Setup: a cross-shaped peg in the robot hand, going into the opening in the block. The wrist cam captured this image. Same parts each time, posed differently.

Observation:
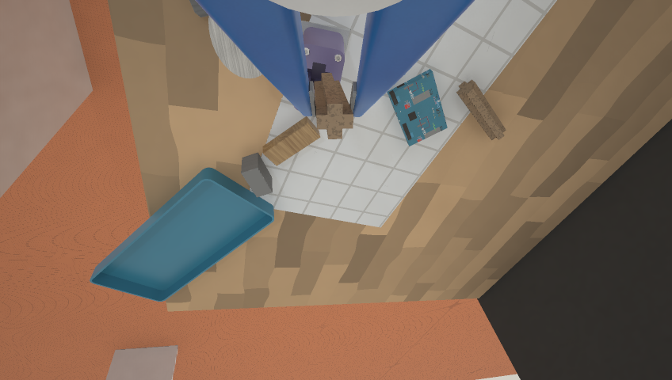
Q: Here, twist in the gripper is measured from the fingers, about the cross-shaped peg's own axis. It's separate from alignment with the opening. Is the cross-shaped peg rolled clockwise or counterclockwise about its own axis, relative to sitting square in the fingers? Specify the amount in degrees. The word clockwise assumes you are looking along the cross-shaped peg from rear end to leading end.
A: 1 deg counterclockwise
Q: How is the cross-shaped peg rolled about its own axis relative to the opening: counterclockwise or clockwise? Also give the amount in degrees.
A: 11 deg counterclockwise
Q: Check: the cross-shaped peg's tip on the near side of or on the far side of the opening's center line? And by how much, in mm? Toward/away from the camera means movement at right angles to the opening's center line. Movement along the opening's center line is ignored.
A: 1 mm to the far side
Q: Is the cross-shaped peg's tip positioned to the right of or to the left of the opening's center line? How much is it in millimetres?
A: 8 mm right
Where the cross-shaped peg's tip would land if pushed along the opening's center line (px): [327, 78]

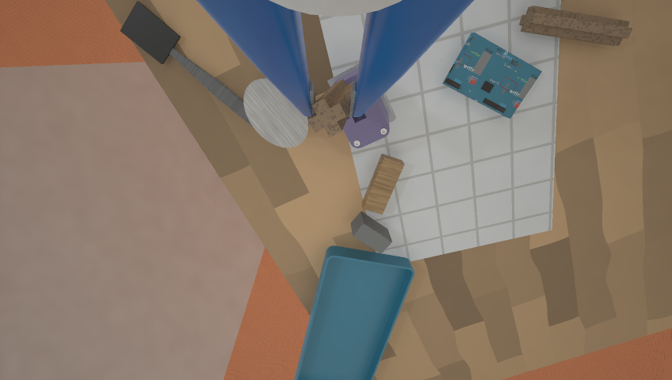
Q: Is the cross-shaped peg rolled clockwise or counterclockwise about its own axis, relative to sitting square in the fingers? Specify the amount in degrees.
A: 30 deg counterclockwise
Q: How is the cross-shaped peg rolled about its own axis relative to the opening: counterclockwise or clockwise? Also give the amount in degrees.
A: 1 deg counterclockwise
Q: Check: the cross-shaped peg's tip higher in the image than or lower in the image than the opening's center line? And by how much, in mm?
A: 14 mm higher
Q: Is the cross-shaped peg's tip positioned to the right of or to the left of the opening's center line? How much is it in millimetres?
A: 8 mm left
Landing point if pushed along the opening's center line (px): [345, 90]

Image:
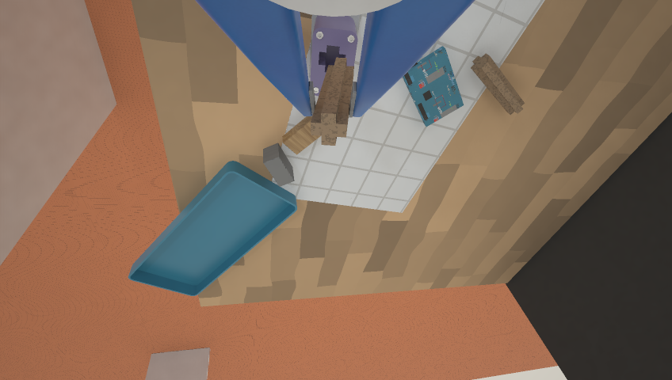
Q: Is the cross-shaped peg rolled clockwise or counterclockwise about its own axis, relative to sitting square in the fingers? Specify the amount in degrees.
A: 0 deg
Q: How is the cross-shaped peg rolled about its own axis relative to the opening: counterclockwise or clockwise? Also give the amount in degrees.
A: 5 deg counterclockwise
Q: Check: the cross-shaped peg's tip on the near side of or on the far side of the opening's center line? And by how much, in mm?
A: 2 mm to the near side
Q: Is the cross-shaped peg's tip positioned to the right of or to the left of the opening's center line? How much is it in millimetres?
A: 7 mm right
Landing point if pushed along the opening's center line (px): [340, 57]

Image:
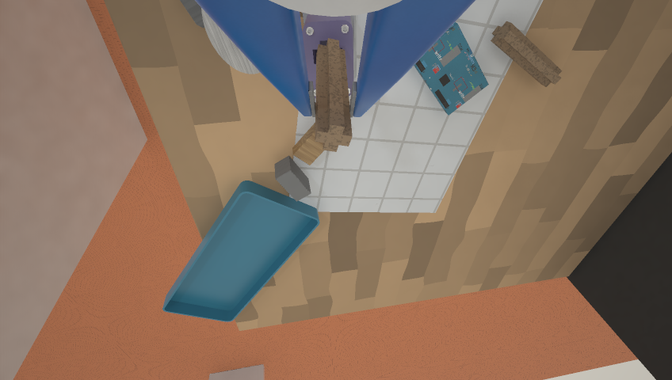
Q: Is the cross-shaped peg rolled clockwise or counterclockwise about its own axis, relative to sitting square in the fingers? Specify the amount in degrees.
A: 12 deg clockwise
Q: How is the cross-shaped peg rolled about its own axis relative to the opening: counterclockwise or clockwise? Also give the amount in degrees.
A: 16 deg clockwise
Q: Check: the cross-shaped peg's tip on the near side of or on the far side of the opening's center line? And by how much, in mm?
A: 5 mm to the near side
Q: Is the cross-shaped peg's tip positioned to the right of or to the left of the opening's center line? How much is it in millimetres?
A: 2 mm right
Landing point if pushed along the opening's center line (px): [330, 49]

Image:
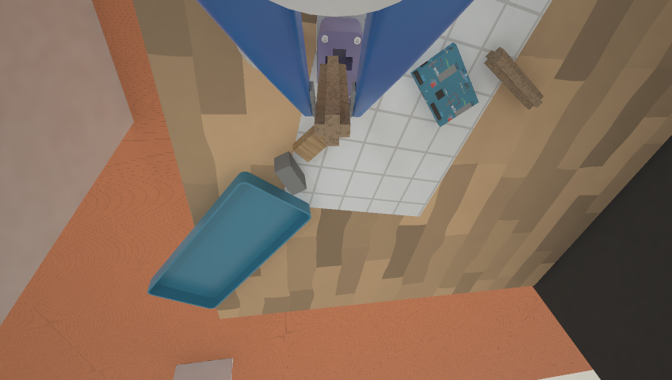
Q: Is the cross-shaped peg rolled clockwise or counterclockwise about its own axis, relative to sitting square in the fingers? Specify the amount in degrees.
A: 0 deg
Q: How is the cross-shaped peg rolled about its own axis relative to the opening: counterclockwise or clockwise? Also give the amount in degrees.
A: 2 deg counterclockwise
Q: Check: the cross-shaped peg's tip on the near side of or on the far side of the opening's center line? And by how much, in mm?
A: 3 mm to the near side
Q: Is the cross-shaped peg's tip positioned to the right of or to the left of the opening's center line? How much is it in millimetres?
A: 4 mm left
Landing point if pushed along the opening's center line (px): [333, 59]

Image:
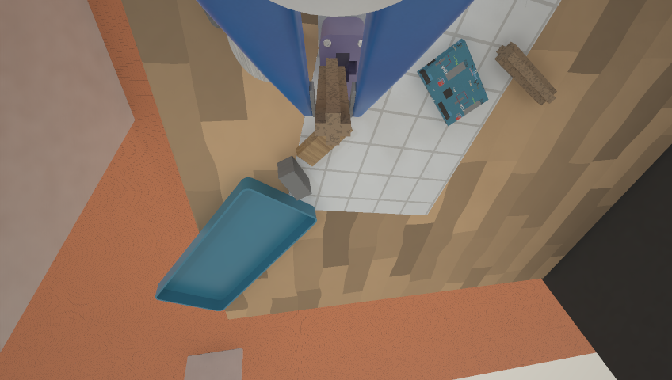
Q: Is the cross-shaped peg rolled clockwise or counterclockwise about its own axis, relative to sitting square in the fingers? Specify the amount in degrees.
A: 0 deg
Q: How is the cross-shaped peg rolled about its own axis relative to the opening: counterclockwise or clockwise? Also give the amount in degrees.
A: 0 deg
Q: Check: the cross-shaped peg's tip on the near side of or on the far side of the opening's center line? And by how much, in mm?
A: 0 mm
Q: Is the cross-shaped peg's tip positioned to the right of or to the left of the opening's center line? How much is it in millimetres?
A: 8 mm left
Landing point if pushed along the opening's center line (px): [331, 68]

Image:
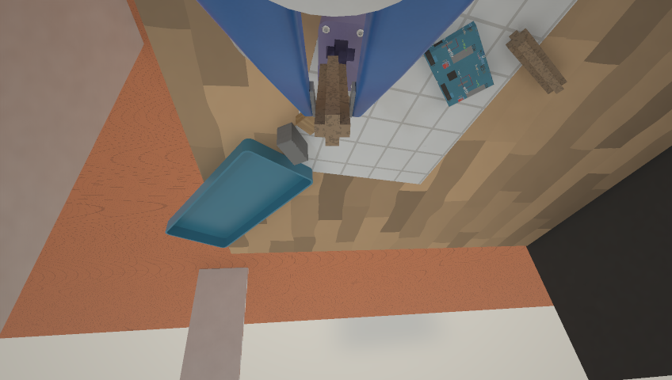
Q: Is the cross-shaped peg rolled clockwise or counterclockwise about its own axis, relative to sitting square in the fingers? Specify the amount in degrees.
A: 0 deg
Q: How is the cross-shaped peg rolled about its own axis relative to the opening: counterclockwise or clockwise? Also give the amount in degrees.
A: 3 deg counterclockwise
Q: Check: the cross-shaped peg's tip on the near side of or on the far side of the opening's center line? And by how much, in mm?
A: 5 mm to the far side
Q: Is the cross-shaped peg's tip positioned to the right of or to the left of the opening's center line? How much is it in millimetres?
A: 4 mm left
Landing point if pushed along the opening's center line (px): [334, 58]

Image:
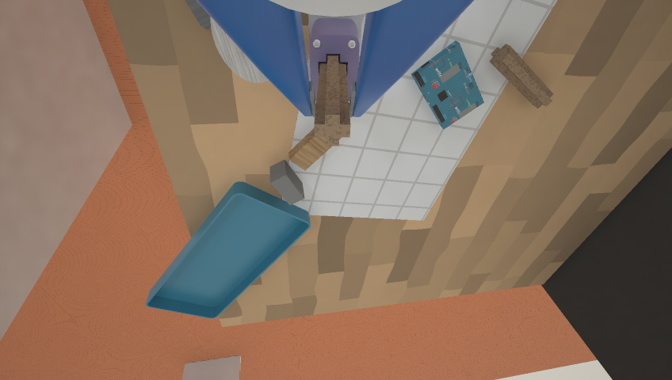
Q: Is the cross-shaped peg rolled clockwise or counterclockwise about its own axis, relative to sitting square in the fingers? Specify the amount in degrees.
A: 0 deg
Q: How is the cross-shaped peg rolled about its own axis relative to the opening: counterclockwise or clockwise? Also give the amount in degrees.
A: 0 deg
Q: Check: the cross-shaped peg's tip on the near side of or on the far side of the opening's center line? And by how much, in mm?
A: 0 mm
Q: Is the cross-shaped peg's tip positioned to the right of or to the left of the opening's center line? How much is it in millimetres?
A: 0 mm
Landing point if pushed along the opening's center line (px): [332, 68]
